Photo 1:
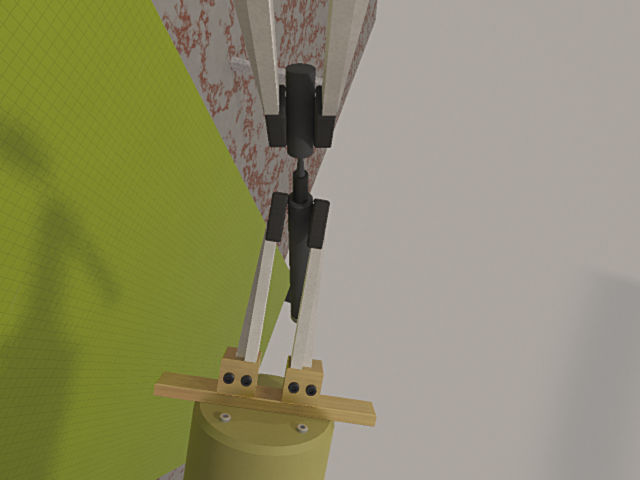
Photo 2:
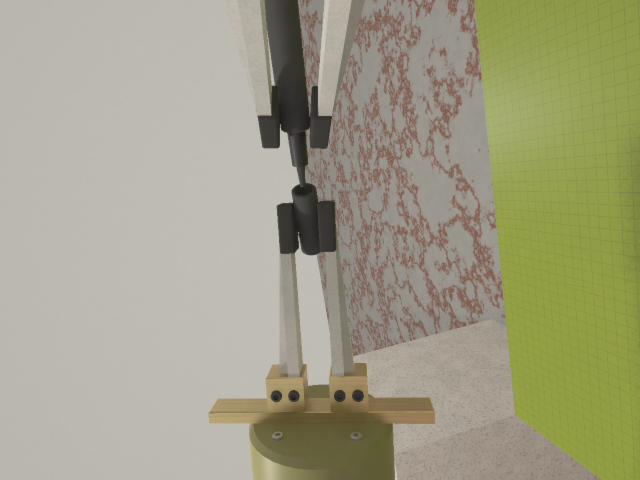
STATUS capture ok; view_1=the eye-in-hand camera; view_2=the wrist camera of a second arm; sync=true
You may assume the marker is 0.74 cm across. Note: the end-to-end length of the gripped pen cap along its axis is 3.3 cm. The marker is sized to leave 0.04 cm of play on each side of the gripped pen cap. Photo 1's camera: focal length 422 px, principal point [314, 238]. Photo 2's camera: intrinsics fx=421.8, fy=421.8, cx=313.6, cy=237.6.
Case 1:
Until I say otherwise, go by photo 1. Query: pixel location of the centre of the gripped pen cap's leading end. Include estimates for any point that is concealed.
[300, 152]
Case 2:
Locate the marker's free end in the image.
[300, 156]
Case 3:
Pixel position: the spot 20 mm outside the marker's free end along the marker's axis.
[300, 113]
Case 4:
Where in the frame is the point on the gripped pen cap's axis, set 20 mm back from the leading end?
[300, 104]
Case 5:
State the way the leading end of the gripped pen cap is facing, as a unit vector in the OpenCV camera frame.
[-0.03, 0.75, 0.66]
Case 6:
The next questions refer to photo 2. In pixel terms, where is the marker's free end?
[302, 186]
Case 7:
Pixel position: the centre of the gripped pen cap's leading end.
[303, 189]
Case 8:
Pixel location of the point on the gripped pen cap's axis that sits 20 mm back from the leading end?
[309, 226]
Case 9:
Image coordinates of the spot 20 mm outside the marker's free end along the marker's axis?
[307, 227]
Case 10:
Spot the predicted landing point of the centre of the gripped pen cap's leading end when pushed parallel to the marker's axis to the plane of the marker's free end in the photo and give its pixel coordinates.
[303, 185]
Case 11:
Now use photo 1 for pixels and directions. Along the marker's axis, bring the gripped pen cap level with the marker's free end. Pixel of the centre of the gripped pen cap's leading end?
[300, 155]
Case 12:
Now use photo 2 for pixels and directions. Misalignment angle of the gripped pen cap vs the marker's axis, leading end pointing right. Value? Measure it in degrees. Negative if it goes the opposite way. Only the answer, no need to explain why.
-1
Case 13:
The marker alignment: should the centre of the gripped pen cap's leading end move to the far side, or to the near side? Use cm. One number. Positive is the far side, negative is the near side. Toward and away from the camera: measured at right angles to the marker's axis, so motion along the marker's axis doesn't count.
-0.02
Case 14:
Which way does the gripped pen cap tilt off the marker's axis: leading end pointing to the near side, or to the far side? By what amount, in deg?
10° to the near side
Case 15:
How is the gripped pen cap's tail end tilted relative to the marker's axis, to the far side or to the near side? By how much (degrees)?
10° to the far side
